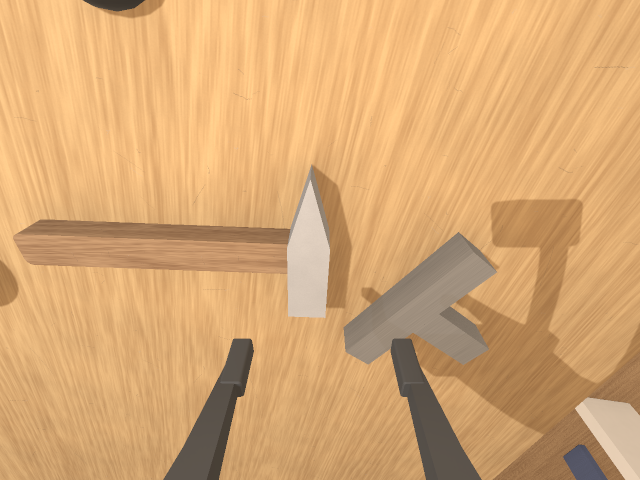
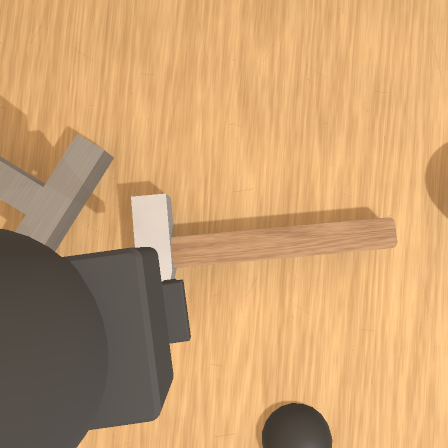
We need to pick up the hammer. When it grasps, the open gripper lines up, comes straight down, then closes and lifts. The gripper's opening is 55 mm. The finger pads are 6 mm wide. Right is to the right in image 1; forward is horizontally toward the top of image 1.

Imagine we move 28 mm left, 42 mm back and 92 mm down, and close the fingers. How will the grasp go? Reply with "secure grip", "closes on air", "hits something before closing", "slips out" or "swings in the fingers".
hits something before closing

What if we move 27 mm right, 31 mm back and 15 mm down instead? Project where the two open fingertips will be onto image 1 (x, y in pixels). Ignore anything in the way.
[320, 363] and [431, 363]

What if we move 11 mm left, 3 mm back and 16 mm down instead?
[237, 319] and [359, 319]
